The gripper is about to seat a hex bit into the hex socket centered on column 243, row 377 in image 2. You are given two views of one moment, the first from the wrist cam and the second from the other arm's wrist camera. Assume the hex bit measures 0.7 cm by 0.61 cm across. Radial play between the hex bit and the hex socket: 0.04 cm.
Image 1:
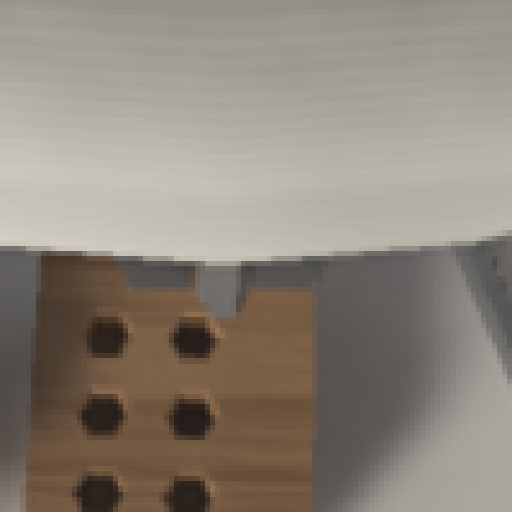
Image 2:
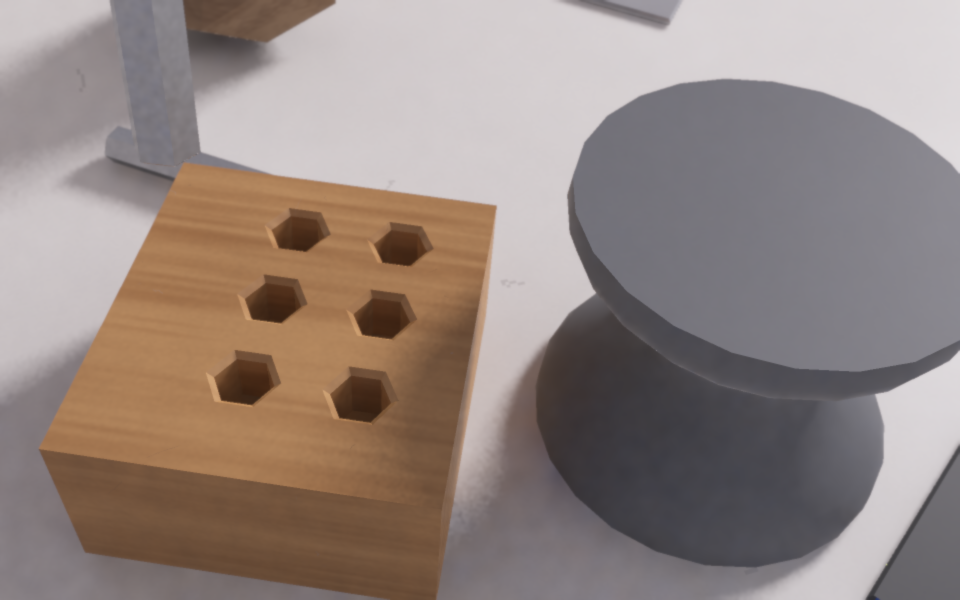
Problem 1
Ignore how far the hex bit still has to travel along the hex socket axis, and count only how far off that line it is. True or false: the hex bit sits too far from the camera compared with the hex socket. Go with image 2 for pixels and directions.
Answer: True
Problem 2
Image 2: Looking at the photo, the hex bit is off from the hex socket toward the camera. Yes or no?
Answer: No
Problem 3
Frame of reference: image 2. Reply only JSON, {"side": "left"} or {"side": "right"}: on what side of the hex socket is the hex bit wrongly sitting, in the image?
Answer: {"side": "left"}
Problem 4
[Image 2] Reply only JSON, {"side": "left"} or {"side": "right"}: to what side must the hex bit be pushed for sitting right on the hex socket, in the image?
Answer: {"side": "right"}
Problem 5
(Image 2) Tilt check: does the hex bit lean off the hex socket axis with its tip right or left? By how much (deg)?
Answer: 3° left
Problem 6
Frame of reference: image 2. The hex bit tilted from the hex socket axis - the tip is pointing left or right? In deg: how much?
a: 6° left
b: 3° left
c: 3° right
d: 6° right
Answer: b
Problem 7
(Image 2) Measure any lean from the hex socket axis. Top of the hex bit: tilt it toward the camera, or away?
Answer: Toward
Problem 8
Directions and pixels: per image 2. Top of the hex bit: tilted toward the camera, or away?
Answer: Away
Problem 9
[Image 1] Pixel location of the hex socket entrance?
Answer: (195, 336)
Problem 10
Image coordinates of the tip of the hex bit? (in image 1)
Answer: (223, 297)
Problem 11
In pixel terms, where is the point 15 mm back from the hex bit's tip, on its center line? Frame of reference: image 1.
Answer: (222, 280)
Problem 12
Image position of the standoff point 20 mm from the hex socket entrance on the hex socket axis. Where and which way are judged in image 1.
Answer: (192, 307)
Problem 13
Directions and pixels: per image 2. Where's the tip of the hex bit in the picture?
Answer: (167, 151)
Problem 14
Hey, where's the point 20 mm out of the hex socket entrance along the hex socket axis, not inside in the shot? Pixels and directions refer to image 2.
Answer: (224, 268)
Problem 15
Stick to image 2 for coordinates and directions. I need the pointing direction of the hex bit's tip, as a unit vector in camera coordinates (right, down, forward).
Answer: [-0.08, 0.75, 0.66]
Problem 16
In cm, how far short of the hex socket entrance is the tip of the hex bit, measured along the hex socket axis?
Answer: 3.46 cm
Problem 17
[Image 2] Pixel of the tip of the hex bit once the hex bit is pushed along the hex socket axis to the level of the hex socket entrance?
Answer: (211, 360)
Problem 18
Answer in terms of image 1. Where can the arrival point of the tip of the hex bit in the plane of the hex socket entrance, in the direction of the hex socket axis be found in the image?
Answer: (223, 348)
